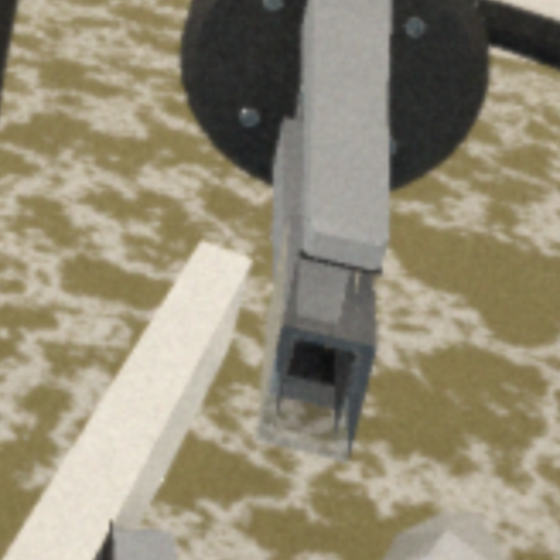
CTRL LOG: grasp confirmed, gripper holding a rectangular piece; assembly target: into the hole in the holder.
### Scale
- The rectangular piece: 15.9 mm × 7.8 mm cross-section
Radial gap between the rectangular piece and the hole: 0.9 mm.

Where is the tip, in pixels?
(215, 294)

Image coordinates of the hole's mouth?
(315, 394)

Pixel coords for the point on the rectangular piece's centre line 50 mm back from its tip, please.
(93, 514)

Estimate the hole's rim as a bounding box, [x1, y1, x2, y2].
[275, 342, 356, 446]

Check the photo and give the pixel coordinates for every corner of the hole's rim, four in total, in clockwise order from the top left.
(295, 342), (356, 356), (334, 446), (275, 430)

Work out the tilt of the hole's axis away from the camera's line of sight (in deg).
37°

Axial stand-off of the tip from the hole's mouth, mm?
10.5 mm

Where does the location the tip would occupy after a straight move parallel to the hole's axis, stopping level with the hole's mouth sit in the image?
(221, 257)

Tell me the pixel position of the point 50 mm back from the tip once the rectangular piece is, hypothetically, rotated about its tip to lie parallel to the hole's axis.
(175, 542)

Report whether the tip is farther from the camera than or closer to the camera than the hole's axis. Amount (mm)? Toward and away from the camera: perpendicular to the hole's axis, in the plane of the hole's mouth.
Closer, 22.9 mm

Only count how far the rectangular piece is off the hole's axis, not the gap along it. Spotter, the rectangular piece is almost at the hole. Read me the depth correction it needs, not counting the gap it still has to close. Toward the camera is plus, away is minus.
-22.9 mm

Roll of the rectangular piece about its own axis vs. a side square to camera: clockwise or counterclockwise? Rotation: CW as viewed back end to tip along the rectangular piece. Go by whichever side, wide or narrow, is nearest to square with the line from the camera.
Counterclockwise

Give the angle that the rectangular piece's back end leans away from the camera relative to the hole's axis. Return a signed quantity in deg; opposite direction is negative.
-1

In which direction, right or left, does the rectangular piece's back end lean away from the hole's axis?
Left

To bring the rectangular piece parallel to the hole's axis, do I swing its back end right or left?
Right
